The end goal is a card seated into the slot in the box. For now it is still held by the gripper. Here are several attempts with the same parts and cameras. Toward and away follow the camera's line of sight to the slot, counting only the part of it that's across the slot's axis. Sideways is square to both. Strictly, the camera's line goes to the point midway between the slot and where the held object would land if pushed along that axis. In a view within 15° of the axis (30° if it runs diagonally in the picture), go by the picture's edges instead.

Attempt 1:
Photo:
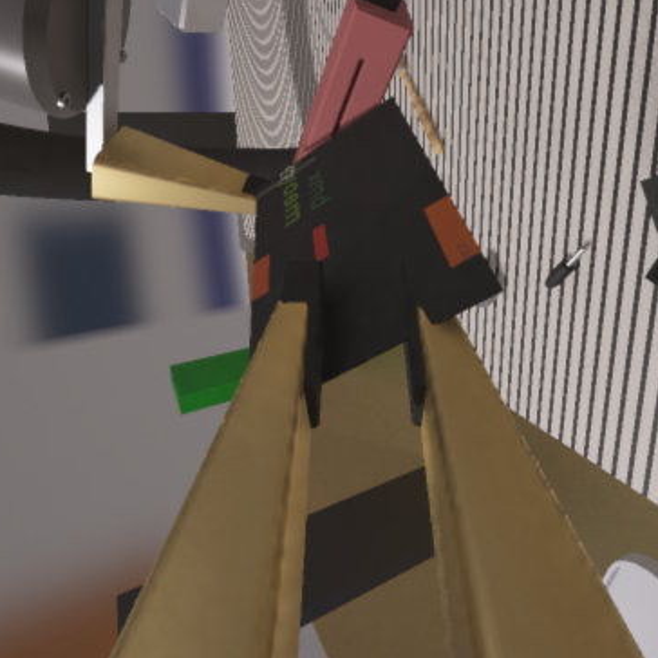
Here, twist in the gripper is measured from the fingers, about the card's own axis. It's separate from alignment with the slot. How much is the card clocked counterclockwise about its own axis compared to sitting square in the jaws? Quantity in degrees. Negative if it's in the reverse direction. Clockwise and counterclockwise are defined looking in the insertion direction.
+31.1
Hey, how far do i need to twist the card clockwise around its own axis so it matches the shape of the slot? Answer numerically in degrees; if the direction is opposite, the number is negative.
-36.3
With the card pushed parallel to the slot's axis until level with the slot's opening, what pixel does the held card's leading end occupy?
(322, 137)

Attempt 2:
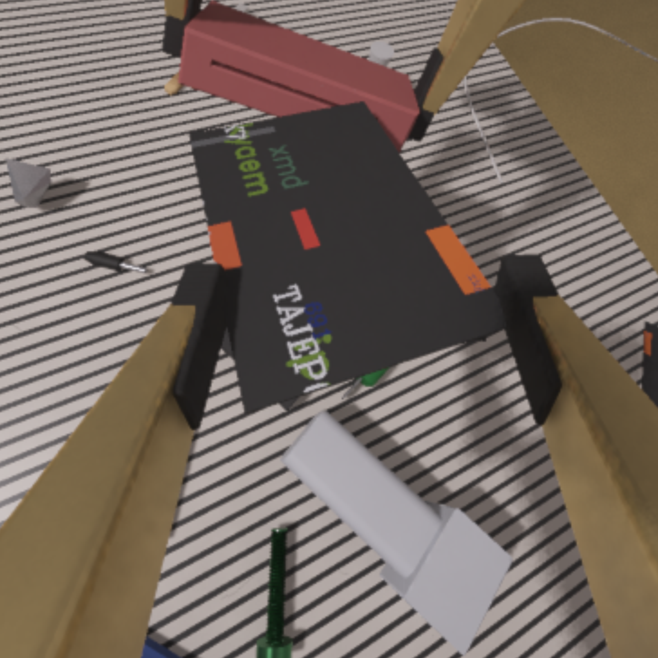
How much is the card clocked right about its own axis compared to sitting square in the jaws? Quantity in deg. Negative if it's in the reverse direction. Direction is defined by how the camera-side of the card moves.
+2.7
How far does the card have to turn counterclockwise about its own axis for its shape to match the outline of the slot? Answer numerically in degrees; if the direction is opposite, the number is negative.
-21.6
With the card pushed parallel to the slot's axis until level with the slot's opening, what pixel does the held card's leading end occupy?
(284, 99)

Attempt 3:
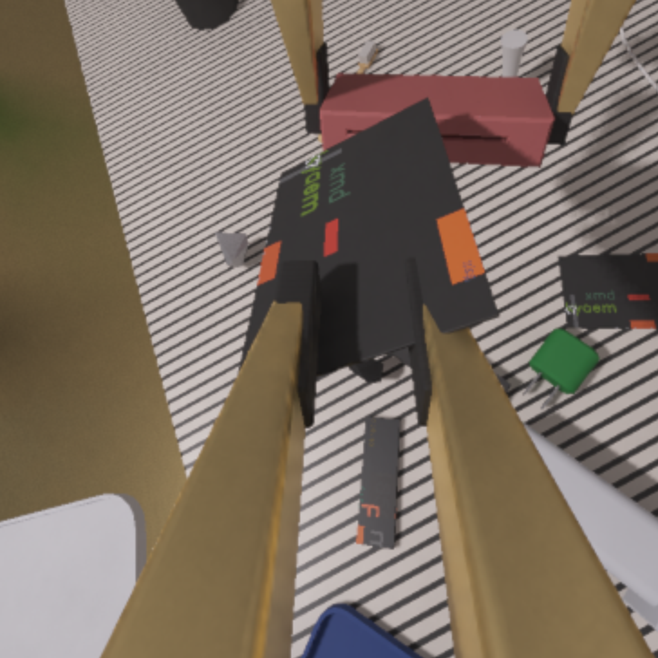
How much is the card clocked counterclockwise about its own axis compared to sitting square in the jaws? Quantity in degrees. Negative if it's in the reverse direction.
+27.3
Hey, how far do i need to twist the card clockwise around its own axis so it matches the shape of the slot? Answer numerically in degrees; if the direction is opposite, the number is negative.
+27.6
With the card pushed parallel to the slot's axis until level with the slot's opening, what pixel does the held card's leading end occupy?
(357, 119)

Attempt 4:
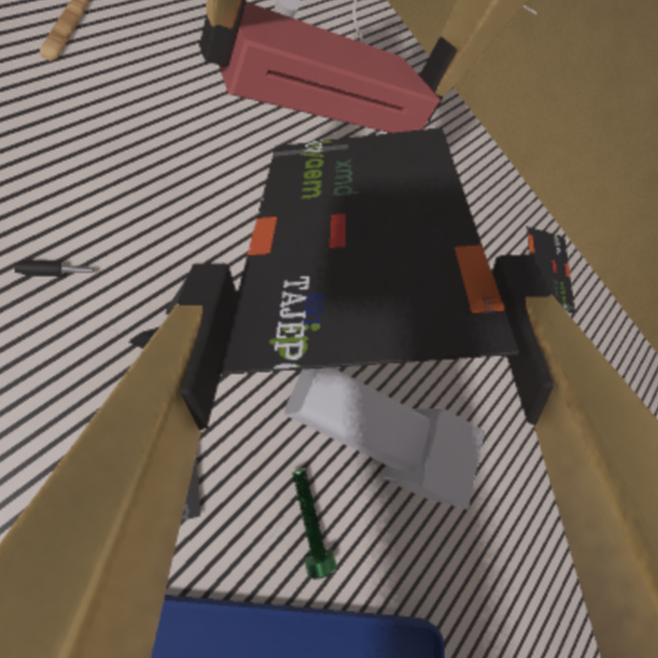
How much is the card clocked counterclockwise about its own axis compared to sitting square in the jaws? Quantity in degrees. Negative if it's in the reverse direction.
+4.7
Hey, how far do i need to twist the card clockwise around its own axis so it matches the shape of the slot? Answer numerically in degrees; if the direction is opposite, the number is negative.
+31.9
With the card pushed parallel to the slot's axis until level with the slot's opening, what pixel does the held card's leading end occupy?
(337, 105)

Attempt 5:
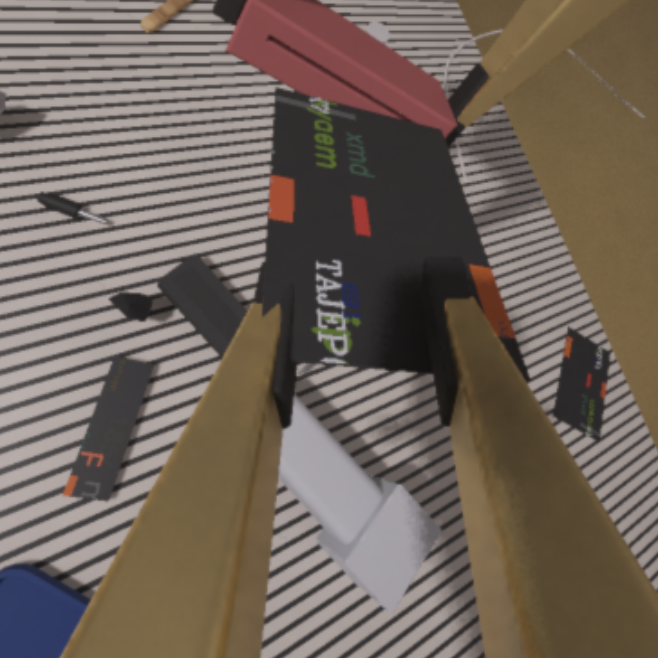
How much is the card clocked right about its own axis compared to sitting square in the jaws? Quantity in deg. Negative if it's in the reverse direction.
+20.7
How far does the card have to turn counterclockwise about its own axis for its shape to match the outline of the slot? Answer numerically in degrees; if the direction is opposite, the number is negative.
-14.3
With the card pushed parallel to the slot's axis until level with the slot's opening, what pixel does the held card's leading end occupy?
(360, 94)

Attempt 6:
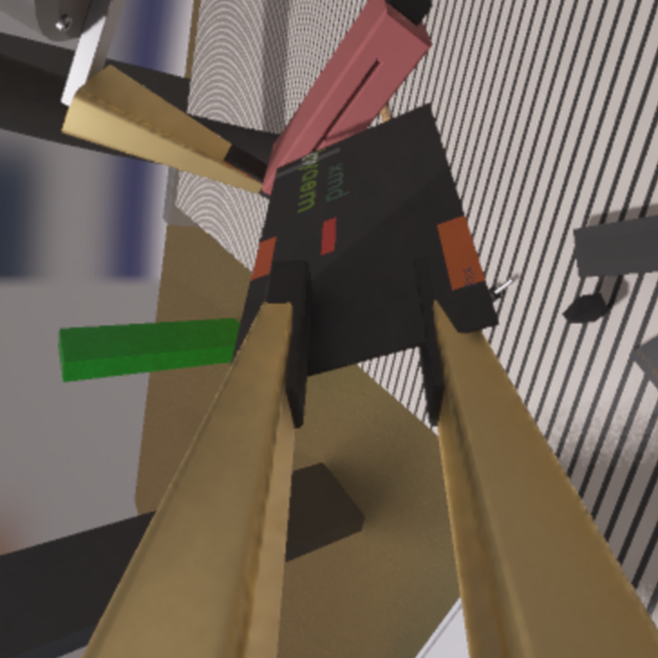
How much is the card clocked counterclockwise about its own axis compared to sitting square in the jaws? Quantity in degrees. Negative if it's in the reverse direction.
+23.1
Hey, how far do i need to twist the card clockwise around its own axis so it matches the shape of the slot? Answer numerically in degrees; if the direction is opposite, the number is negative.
-29.8
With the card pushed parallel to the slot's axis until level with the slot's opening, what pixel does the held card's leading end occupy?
(349, 122)
